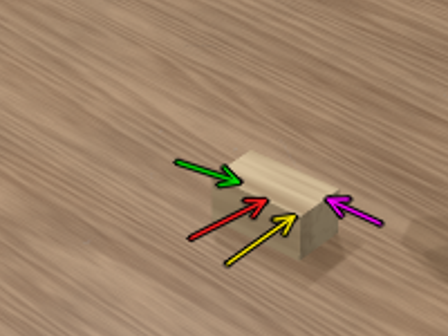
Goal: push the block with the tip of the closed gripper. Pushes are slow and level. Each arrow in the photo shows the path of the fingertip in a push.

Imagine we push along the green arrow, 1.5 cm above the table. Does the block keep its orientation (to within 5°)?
Yes.

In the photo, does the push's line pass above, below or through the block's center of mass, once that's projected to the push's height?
Through it

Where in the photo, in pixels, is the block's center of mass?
[274, 204]

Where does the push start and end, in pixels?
From [177, 162] to [238, 182]
